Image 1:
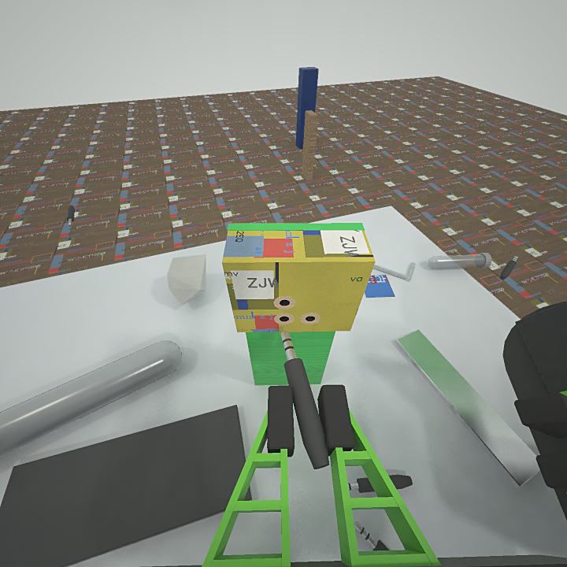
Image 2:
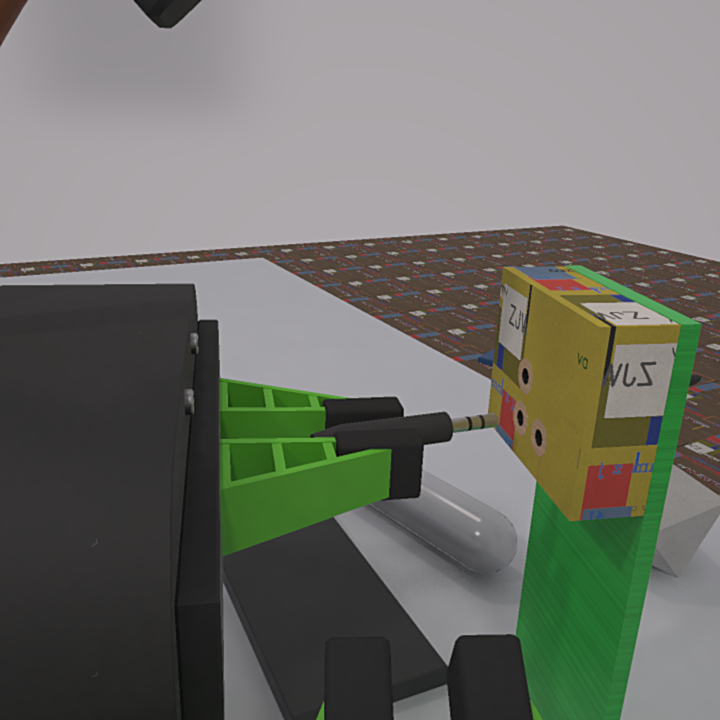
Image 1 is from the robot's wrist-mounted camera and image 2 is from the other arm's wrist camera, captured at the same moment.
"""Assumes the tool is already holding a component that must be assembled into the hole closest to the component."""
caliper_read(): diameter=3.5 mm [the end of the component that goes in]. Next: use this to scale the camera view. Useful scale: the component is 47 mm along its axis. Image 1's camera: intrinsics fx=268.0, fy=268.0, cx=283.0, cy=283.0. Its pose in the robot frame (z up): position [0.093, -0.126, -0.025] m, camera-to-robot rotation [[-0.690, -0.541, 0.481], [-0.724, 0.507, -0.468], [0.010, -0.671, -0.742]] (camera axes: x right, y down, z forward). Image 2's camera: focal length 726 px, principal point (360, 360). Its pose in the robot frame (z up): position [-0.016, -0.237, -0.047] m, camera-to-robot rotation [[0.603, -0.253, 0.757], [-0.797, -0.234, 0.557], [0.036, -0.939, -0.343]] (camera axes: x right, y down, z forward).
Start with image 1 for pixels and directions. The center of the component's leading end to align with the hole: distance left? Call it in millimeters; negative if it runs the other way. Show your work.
Tip at (284, 332), hole at (284, 318)
Gap along the axis ≈ 6.3 mm
Pushed straight in, it lands at (284, 319)
Its miss has a component of 0.0 px left
Scale that way ≈ 2.35 px/mm
Offset = 0.0 / 2.35 = 0.0 mm
Final answer: 0.0
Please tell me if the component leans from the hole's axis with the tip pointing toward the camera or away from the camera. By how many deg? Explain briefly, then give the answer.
If it were straight, the component would be seen about 58° from end-on
It's seen about 58° from end-on
Its tail end leans 58 - 58 = 0°
Final answer: 0°
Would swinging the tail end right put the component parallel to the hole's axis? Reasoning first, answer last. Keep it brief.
Tip at (284, 332)
30 mm back along its center line: (305, 406)
If it were straight, that would be at (286, 409)
The difference has a component of 18.5 px right
At about 2.99 px/mm, that's 18.5 / 2.99 = 6.2 mm
Its tail end leans asin(6.2 / 30) = 12° that way, so its tip points left
Final answer: no
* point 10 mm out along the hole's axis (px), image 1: (284, 339)
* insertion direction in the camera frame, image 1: [-0.02, -0.74, 0.67]
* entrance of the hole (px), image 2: (520, 418)
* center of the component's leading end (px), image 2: (495, 419)
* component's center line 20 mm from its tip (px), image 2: (423, 429)
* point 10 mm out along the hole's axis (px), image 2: (481, 419)
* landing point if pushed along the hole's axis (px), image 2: (520, 418)
